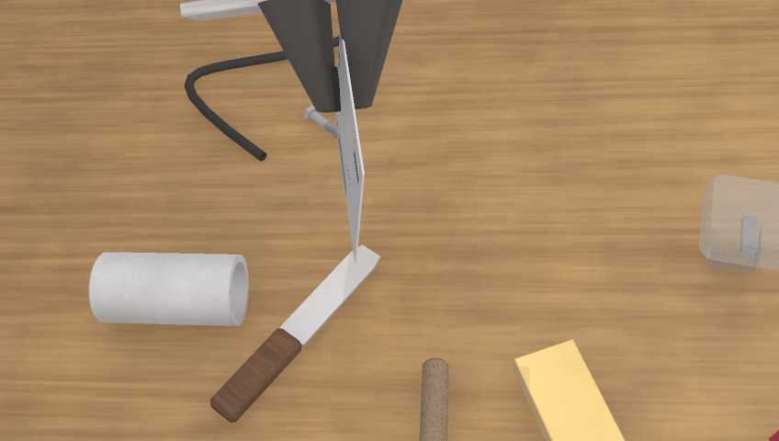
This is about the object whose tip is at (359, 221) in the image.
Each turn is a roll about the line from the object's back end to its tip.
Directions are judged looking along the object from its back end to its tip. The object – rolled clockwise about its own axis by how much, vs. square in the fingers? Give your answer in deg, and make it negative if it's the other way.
-17
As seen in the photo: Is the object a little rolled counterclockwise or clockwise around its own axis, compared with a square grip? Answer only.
clockwise
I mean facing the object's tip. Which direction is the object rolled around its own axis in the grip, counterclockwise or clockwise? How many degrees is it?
clockwise, 17°
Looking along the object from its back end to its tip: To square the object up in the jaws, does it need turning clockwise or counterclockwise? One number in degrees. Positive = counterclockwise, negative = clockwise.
-17
